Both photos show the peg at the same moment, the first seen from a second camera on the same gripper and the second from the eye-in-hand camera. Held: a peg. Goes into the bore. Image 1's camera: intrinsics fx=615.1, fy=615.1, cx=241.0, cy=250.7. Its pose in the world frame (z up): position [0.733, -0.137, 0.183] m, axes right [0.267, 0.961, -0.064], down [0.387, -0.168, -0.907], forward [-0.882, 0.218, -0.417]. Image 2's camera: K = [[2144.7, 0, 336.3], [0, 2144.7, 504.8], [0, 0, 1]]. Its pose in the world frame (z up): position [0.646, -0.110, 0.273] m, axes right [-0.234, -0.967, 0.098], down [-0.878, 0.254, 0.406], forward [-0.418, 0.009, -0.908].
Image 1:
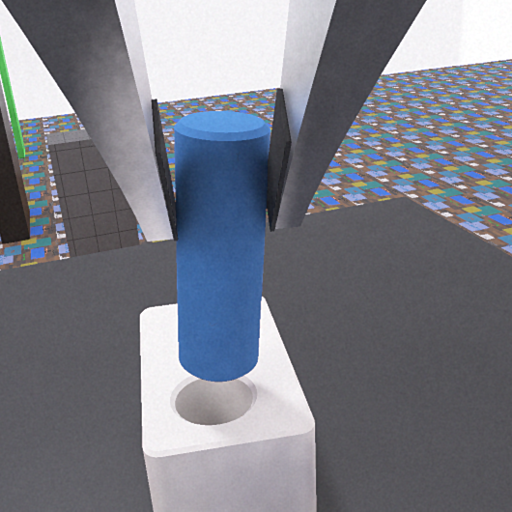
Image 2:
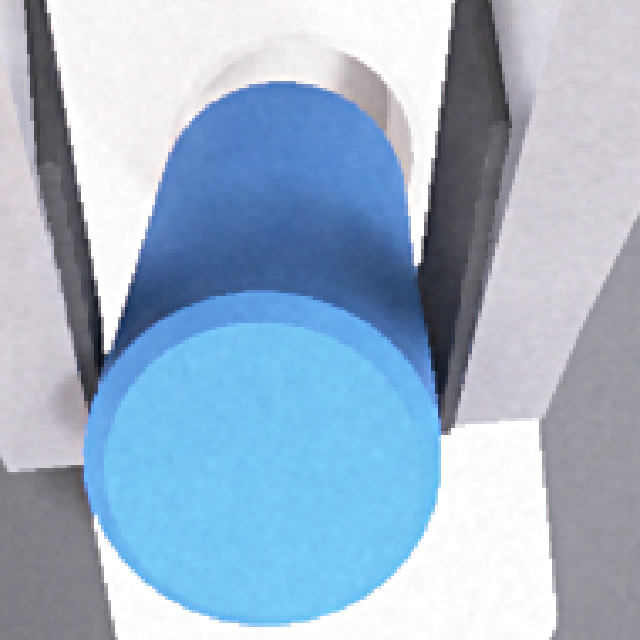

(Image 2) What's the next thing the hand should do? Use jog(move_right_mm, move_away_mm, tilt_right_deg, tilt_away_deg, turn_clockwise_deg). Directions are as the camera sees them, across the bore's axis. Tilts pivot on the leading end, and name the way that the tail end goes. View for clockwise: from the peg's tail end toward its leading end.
jog(2.4, 0.4, 5, 3, 0)
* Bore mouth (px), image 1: [213, 395]
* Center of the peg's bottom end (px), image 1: [218, 359]
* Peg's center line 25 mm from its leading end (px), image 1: [219, 282]
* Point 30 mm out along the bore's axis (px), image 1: [204, 305]
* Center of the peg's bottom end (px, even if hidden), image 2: [283, 201]
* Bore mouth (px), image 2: [298, 163]
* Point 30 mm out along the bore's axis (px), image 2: [327, 257]
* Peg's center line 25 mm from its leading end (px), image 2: [277, 278]
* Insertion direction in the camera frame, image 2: [-0.10, -0.41, 0.91]
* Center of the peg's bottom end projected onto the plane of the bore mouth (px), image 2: [273, 166]
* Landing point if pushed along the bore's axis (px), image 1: [221, 394]
